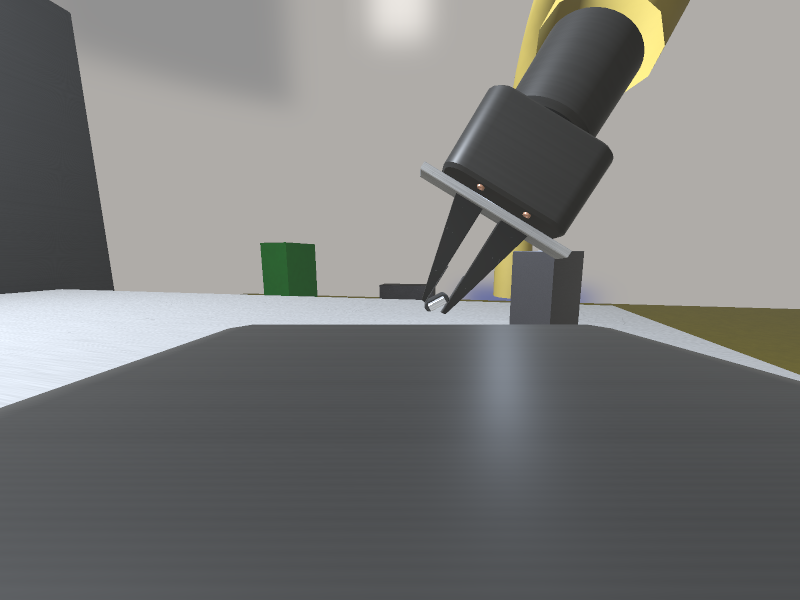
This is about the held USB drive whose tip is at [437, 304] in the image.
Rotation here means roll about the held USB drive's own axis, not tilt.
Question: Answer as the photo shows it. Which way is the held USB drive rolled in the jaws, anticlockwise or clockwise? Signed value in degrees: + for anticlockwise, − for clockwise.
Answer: -30
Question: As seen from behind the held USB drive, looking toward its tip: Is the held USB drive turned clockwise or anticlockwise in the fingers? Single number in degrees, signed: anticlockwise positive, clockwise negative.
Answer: 30
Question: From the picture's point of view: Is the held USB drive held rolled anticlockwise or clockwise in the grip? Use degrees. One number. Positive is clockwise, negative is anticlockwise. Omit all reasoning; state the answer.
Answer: 30
